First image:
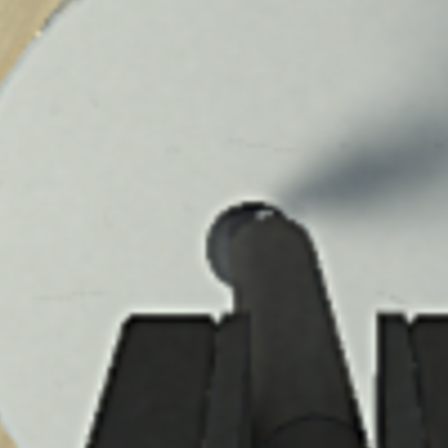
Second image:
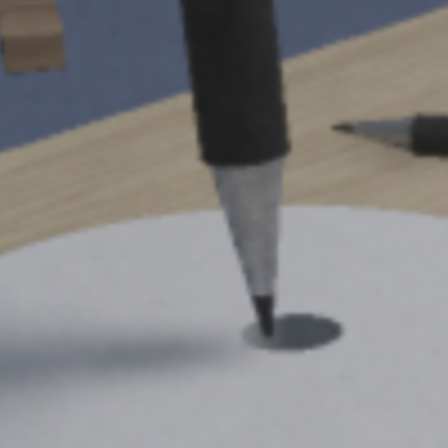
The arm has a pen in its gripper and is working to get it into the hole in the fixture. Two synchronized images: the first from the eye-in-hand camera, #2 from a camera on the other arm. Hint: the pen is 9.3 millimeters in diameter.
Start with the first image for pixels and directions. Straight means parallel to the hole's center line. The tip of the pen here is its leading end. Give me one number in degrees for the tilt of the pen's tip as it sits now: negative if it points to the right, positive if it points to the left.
+3°

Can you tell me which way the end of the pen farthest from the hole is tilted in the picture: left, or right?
Right

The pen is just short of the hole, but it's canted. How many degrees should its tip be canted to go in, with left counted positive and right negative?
-3°

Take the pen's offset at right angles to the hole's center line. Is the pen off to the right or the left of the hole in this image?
The right

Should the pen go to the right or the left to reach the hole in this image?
The left

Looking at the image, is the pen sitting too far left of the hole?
No

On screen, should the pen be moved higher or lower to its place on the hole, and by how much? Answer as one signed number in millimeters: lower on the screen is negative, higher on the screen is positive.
-4.4 mm
